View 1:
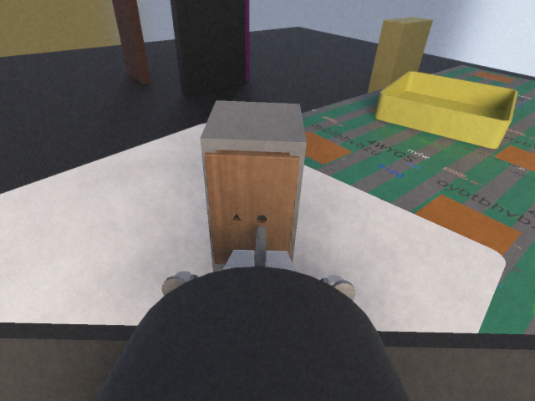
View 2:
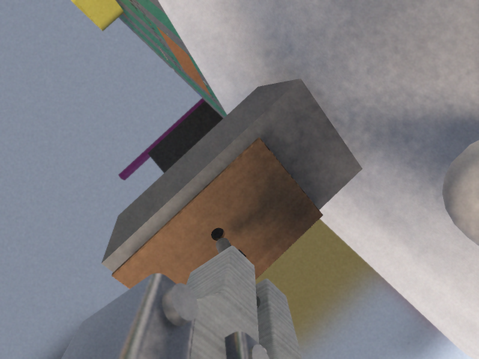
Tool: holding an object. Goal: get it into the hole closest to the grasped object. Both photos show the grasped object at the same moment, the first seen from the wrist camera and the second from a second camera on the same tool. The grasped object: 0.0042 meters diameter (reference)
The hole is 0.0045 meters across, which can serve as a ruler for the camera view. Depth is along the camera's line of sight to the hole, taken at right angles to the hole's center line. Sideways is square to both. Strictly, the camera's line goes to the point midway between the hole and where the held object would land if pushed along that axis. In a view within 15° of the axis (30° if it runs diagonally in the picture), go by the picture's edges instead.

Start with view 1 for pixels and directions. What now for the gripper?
It's lined up and straight, so slide it straight in.
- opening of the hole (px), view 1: (261, 219)
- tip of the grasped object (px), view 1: (261, 230)
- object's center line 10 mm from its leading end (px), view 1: (260, 246)
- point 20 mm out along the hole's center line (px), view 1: (260, 251)
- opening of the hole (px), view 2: (218, 234)
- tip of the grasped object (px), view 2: (222, 244)
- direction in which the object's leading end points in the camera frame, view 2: [-0.26, -0.23, 0.94]
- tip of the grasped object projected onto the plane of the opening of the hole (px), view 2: (217, 234)
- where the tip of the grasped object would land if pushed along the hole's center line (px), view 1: (261, 219)
